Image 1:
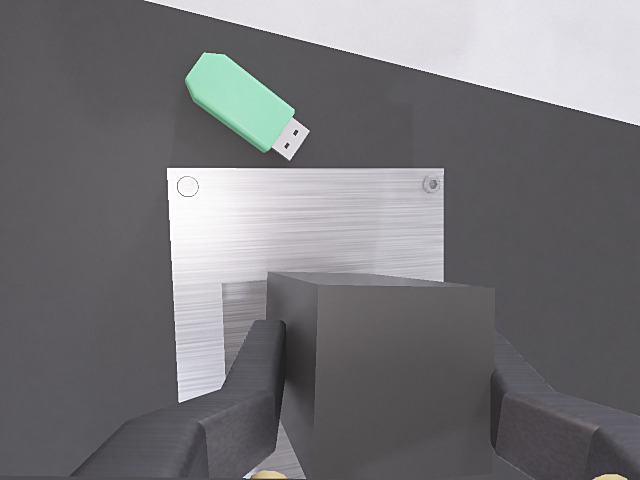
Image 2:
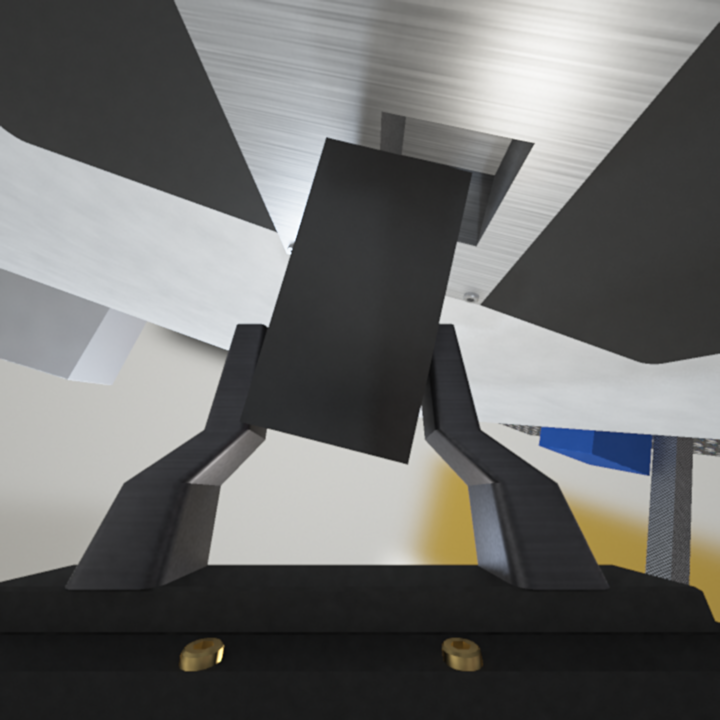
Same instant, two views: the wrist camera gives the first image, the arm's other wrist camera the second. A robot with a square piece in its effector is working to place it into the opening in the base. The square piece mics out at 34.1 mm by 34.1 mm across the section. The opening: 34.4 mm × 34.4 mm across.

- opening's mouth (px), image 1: (277, 331)
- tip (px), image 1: (319, 326)
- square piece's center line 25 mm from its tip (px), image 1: (342, 341)
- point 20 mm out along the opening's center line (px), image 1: (293, 351)
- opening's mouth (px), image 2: (437, 191)
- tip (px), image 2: (389, 205)
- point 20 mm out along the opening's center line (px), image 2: (419, 251)
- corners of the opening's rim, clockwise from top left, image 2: (381, 111), (535, 142), (476, 246), (377, 221)
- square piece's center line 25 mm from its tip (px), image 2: (368, 286)
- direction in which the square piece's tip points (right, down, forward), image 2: [0.24, -0.96, 0.13]
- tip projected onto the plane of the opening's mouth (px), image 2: (395, 188)
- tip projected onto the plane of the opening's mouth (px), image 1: (313, 321)
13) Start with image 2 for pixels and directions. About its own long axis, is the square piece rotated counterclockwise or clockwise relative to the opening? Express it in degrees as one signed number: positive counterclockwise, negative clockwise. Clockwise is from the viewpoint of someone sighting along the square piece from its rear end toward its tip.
-5
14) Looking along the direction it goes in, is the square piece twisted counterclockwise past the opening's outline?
No.
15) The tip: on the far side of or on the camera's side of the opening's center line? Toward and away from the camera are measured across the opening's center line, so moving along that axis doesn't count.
far side
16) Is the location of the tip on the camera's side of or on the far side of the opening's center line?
far side
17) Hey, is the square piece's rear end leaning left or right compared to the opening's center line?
right
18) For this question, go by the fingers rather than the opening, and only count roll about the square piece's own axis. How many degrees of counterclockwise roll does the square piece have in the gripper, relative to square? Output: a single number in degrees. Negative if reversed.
-1
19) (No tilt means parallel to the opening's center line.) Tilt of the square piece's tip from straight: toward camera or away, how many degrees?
Toward, 6°
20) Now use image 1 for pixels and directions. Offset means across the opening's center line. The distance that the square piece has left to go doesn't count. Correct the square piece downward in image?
Yes
